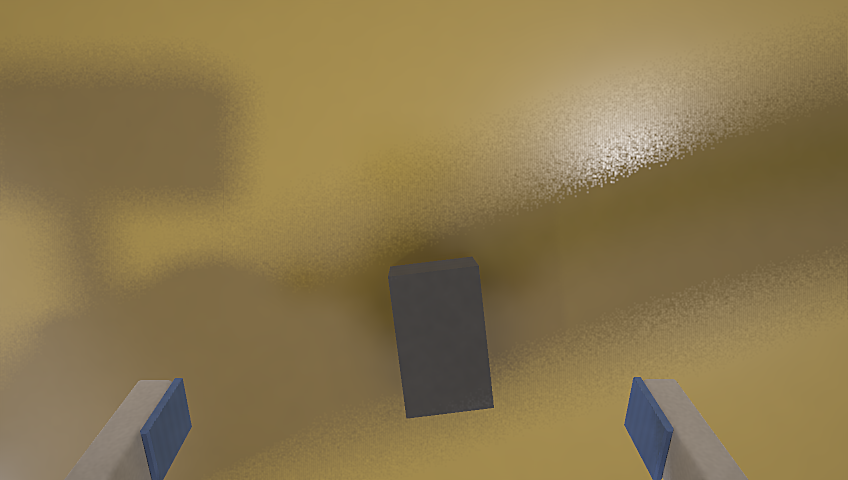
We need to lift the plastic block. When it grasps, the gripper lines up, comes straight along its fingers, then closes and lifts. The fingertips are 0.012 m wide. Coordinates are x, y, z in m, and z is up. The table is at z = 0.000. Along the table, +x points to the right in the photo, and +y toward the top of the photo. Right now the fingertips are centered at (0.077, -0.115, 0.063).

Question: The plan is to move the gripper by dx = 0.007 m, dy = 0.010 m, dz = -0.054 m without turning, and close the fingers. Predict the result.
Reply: It's held firmly, and lifts cleanly.

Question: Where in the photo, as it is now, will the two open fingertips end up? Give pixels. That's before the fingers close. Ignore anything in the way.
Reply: (286, 292) and (581, 293)
